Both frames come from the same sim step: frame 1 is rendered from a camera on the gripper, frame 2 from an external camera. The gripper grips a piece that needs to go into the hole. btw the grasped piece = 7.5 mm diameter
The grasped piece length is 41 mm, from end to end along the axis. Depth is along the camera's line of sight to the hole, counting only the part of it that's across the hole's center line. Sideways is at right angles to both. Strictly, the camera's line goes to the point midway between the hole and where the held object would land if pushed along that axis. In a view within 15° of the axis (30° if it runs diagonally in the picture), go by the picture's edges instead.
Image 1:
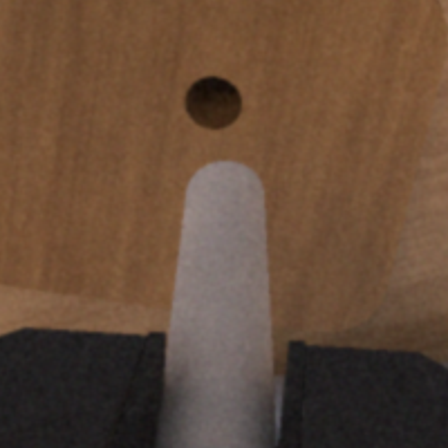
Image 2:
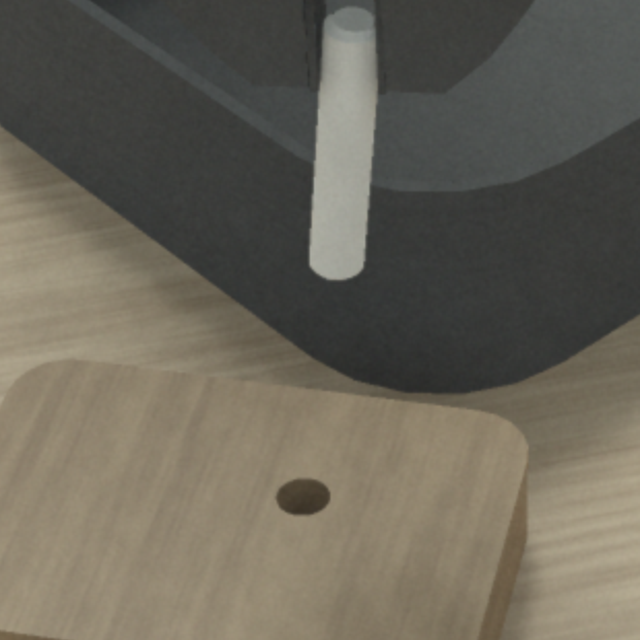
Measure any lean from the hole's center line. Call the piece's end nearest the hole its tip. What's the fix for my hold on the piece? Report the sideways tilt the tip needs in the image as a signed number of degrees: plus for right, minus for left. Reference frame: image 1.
6°
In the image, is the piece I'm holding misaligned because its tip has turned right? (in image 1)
No
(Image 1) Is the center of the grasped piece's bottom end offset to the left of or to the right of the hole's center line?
right
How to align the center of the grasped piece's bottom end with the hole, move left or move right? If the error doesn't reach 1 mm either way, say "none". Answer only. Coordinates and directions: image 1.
left
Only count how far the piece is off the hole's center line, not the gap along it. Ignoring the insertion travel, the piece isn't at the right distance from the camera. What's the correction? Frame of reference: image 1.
Move it farther from the camera.
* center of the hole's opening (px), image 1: [213, 103]
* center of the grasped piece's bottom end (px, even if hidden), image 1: [225, 190]
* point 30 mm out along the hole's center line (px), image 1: [178, 196]
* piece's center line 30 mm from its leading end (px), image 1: [218, 383]
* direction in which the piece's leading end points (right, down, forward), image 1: [-0.19, -0.34, 0.92]
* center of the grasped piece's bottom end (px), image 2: [336, 267]
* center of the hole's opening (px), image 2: [303, 496]
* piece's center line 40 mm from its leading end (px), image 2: [352, 28]
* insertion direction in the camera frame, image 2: [0.05, 0.72, 0.69]
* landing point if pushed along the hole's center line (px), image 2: [347, 473]
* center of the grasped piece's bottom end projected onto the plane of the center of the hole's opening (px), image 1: [258, 70]
